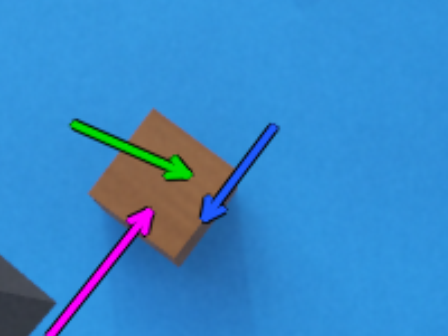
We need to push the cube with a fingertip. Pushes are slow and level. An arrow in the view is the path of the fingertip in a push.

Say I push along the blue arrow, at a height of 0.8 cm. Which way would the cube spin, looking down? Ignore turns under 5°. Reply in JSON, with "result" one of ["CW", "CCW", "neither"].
{"result": "CW"}
